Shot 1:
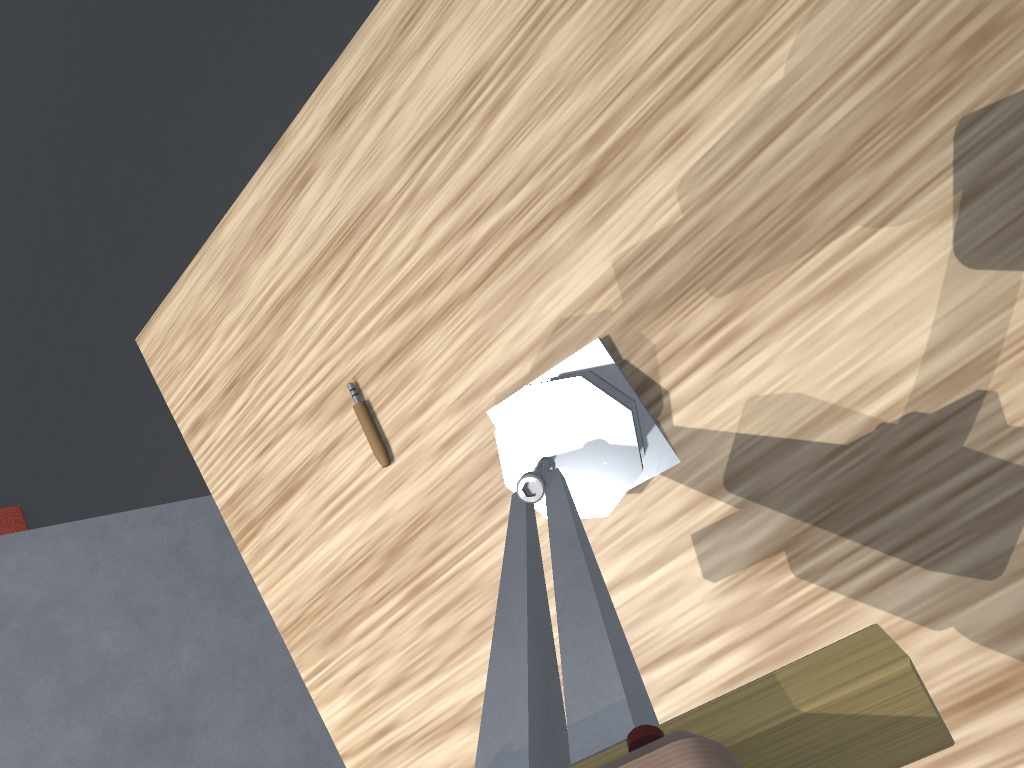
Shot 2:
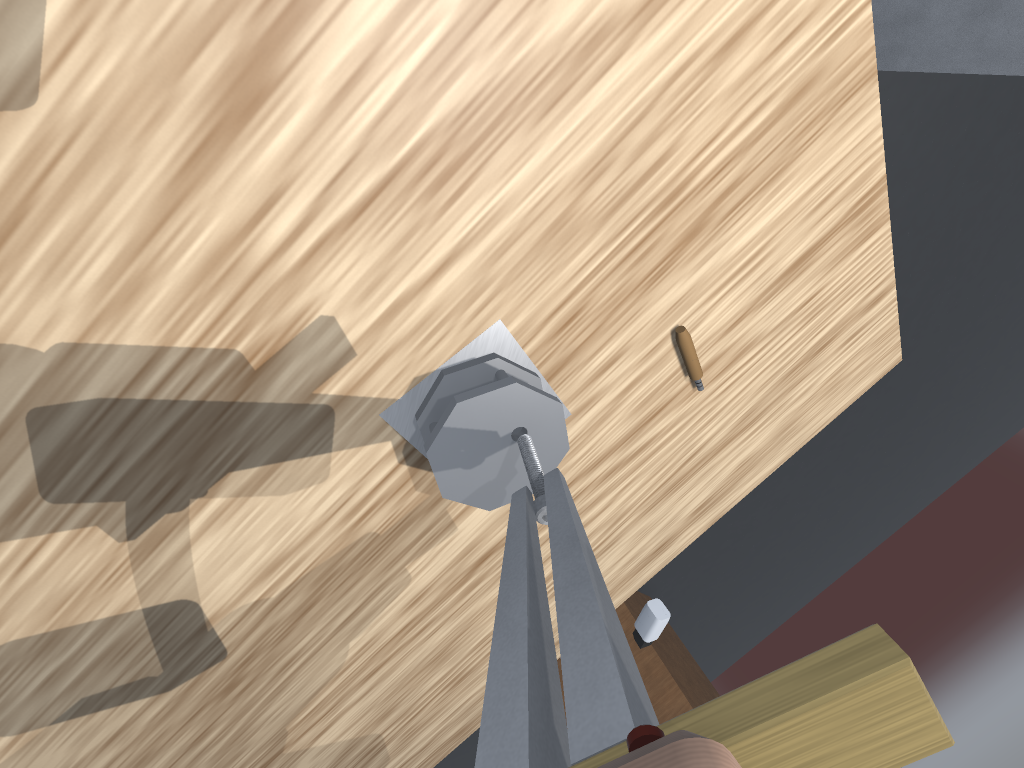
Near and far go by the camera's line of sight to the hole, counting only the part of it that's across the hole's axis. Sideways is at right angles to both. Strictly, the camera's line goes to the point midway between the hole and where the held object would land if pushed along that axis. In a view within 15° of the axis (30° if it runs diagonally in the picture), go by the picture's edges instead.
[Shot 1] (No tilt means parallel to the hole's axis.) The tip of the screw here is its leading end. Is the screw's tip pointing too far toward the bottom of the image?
Yes
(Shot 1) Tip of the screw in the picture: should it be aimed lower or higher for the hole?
higher
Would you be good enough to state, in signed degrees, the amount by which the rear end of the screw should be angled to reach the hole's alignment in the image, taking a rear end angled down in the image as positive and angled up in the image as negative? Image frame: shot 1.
+5°
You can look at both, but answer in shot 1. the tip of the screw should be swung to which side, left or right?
right
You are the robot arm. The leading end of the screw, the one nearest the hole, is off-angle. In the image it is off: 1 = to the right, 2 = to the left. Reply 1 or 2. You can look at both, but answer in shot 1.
2
